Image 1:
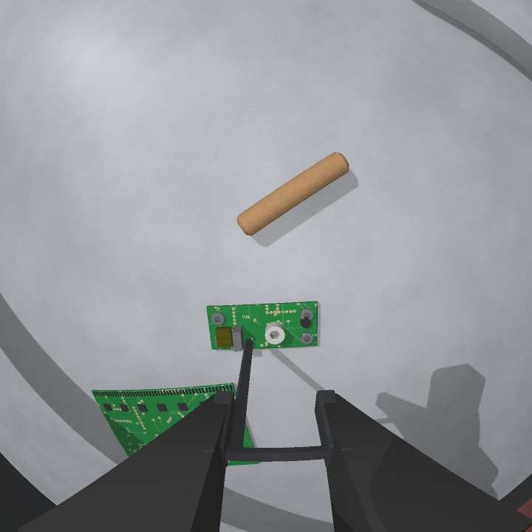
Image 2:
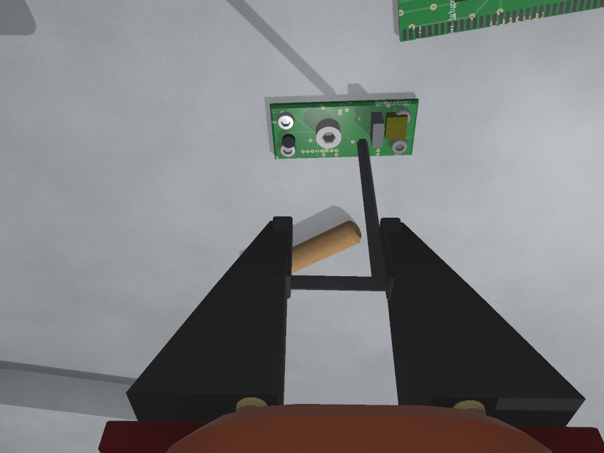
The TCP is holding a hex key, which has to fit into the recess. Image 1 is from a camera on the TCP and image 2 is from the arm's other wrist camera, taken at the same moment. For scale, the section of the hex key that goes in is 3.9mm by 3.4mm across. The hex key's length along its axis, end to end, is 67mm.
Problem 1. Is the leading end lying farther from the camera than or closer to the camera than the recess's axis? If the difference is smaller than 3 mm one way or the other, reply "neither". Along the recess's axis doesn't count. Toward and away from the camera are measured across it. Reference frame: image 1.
neither
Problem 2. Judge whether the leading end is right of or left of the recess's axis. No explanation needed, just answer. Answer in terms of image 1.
left
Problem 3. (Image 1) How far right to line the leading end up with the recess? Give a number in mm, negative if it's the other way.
+11
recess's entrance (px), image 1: (274, 335)
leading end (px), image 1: (249, 342)
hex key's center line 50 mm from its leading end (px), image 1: (239, 416)
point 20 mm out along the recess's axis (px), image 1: (275, 356)
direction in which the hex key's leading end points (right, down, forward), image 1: [-0.01, -0.20, 0.98]
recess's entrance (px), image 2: (328, 137)
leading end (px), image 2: (362, 142)
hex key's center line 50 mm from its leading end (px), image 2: (374, 242)
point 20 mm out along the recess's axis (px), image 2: (330, 170)
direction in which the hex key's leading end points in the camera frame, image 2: [0.02, -0.68, 0.73]
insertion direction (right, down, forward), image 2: [0.01, -0.68, 0.73]
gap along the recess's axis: 5 mm
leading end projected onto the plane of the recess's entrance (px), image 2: (361, 135)
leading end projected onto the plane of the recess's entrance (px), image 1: (249, 337)
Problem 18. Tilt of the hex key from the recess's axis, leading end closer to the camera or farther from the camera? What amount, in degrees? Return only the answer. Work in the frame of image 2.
farther, 0.1 deg
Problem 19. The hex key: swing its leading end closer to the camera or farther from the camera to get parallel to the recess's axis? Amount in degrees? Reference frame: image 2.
closer, 0.1 deg
